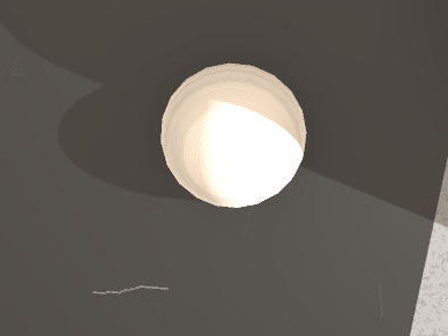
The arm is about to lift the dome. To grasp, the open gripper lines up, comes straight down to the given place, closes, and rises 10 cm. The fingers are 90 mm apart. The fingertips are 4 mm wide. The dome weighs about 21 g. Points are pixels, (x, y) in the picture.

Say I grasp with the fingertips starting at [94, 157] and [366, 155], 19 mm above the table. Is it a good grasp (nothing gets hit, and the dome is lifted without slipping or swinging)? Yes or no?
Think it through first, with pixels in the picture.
Way in: clear.
The fingers overlap it by 7 mm from their tips.
They meet a corner or a slope.
That's too steep for friction to hold.
Answer: No
